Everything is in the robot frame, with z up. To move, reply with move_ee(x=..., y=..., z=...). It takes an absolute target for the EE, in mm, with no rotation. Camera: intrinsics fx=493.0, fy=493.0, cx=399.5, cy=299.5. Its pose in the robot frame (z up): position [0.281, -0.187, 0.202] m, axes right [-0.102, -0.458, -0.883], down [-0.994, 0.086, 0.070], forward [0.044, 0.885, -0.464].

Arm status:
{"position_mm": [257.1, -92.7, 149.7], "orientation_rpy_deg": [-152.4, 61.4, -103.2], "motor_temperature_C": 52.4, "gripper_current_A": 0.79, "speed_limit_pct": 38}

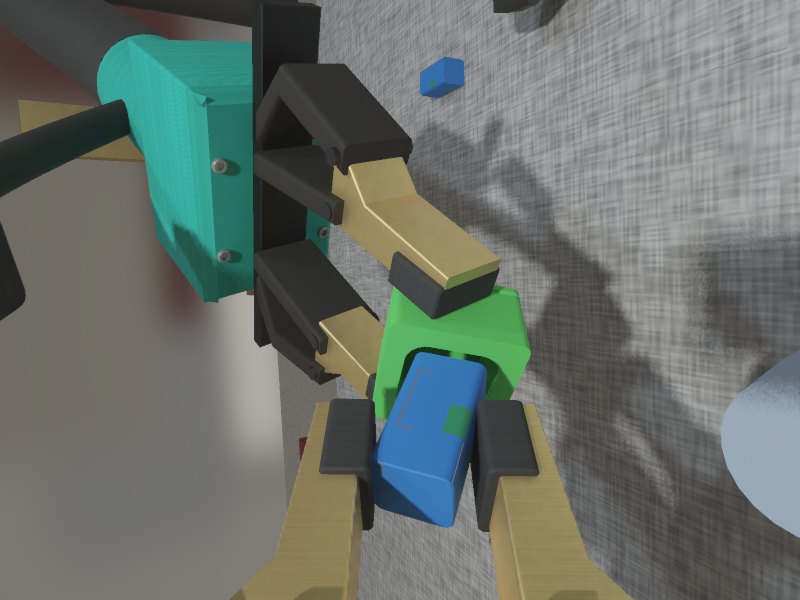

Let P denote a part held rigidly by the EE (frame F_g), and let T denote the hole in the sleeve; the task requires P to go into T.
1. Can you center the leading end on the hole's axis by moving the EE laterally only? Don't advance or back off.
move_ee(x=254.1, y=-89.8, z=149.6)
